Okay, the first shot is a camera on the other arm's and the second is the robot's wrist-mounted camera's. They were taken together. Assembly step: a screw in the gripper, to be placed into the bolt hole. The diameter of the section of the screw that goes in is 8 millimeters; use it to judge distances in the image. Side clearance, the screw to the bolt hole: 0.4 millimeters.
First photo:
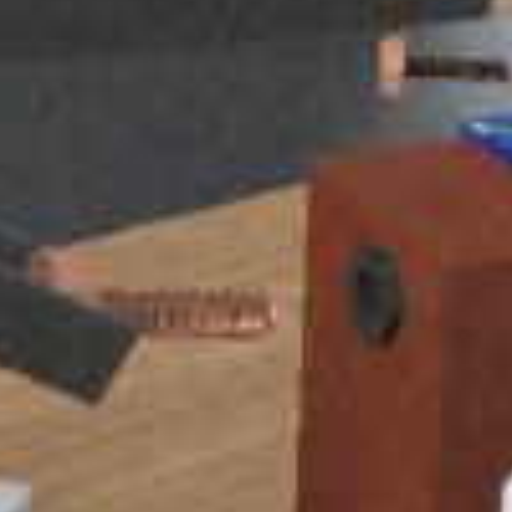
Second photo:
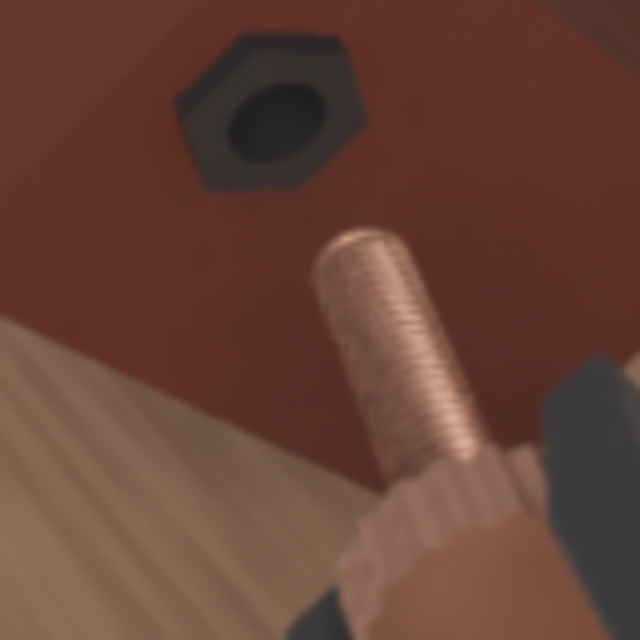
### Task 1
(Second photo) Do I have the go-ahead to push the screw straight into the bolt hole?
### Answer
No. Tilt the screw's back end 3 deg to the right and 9 deg away from the viewer, pivoting on its tip. Move the screw 0.8 mm to the left. Then push it straight in.
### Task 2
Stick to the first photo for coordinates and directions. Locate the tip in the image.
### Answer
[264, 315]
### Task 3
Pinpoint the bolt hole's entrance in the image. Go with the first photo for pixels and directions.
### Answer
[366, 296]
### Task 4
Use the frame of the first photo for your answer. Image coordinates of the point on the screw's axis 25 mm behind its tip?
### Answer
[119, 313]
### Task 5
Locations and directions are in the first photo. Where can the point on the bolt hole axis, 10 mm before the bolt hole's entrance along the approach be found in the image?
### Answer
[310, 304]
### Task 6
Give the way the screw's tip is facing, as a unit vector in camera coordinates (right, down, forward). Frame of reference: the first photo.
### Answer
[0.93, 0.03, 0.36]
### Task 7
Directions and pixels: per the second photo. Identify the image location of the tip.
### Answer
[361, 268]
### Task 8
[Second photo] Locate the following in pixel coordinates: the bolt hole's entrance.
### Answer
[277, 123]
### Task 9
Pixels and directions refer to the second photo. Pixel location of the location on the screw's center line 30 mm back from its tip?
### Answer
[468, 534]
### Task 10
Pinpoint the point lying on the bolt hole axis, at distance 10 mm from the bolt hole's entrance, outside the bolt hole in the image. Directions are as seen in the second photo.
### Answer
[316, 202]
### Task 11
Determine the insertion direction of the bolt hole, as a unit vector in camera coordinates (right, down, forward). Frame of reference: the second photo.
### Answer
[-0.38, -0.59, 0.71]
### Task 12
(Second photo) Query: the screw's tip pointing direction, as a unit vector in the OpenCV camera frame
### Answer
[-0.29, -0.49, 0.82]
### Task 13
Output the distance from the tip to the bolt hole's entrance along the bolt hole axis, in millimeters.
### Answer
18.2 mm
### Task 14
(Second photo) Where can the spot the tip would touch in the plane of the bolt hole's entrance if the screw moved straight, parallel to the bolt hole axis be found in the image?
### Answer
[286, 119]
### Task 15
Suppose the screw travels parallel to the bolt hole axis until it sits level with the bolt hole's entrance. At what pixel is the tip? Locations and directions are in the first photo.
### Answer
[368, 300]
